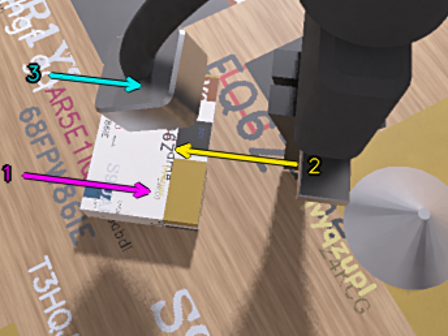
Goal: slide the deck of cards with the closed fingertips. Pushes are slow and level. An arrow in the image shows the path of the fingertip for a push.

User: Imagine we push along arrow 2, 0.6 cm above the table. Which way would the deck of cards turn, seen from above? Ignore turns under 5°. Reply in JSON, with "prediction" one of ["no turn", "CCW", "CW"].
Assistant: {"prediction": "no turn"}
